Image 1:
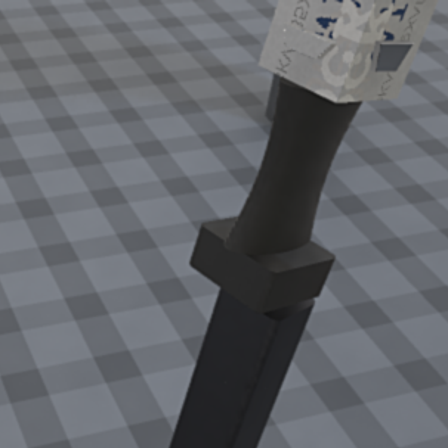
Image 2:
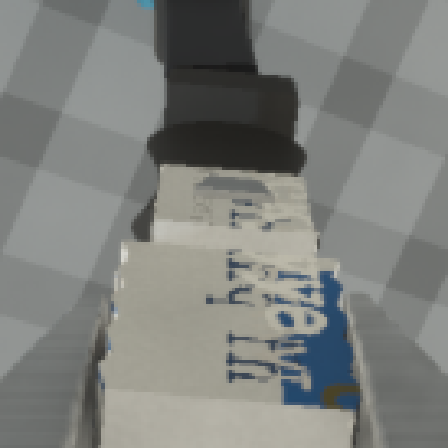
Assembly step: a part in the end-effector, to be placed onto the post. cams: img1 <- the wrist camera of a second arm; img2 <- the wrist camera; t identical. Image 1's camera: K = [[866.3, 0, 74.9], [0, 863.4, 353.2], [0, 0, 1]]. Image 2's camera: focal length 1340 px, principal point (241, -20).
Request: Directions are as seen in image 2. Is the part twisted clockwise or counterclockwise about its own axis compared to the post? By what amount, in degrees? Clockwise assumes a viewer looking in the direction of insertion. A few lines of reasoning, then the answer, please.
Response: Across its leading end, its midline runs from (163, 125) to (289, 137)
Matched to the post, that would run from (163, 132) to (290, 131)
So it's rolled about 6° clockwise
Answer: Clockwise, 6°

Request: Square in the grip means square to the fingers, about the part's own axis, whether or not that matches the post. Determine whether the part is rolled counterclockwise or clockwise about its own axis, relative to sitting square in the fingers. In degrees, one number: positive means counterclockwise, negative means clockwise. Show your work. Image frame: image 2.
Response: Across its leading end, its midline runs from (163, 125) to (289, 137)
Square in the fingers, that would run from (163, 132) to (290, 131)
So it's rolled about 6° clockwise
Answer: -6

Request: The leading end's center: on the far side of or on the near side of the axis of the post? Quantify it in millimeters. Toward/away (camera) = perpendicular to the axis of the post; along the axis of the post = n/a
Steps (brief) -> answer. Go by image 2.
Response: Image 2: leading end at (226, 131), post at (212, 110)
Image 1: leading end at (253, 280), post at (268, 293)
Let g be the gap along the axis, d the offset away from image 2's camera, and s the offset to the right in image 2
s ≈ 1.8 mm
In image 2 it looks 3.4 mm out along the axis: 0.31 g + 0.95 d - 0.01 s = 3.4
In image 1 it looks 1.5 mm out along the axis: 0.88 g + 0.16 d - 0.45 s = 1.5
Solving: g = 2.1 mm, d = 2.9 mm
Answer: Far side, 2.9 mm

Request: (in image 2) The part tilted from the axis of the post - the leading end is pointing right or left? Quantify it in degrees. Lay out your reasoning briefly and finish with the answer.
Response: Leading end at (226, 131)
50 mm back along its center line: (226, 274)
If it were straight, that would be at (247, 273)
The difference has a component of 21.2 px left
At about 8.76 px/mm, that's 21.2 / 8.76 = 2.4 mm
Its rear end leans asin(2.4 / 50) = 3° that way, so its leading end points right
Answer: Right, 3°

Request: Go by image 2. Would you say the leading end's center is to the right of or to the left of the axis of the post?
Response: Right
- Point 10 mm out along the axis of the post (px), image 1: (284, 248)
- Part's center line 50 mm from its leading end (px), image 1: (353, 13)
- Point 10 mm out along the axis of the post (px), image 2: (214, 131)
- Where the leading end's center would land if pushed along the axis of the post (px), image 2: (226, 127)
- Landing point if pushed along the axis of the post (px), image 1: (250, 289)
